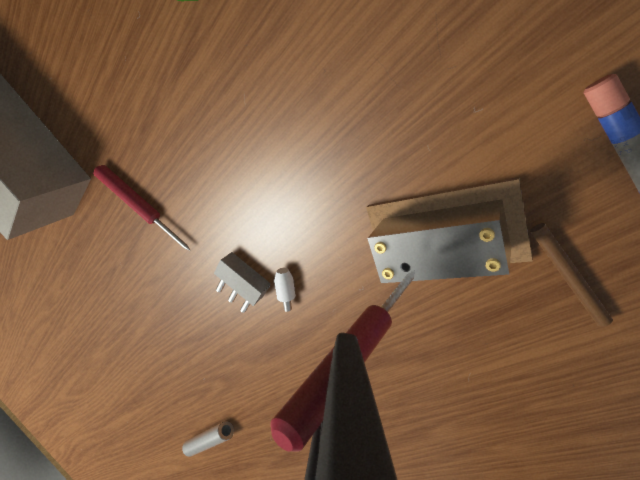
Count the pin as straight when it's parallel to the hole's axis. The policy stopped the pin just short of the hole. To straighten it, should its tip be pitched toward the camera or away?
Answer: Its tip should be pitched away from the camera.
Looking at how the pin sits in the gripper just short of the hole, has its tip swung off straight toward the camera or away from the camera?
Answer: Its tip has swung 4° toward the camera.
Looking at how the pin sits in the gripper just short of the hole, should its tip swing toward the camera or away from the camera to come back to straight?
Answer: Its tip should swing 4° away from the camera.
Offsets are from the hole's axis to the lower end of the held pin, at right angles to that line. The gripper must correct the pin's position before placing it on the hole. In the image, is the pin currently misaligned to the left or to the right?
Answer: To the right
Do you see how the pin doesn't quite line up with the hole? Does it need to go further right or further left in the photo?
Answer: It needs to go further left.
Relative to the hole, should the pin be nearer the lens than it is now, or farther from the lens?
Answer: Farther
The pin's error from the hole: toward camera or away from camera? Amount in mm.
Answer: Toward camera, 7 mm.
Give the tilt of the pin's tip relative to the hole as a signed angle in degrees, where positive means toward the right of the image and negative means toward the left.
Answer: +7°
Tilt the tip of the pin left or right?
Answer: Left
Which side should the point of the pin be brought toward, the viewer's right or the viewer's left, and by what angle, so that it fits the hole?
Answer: The viewer's left, 7°
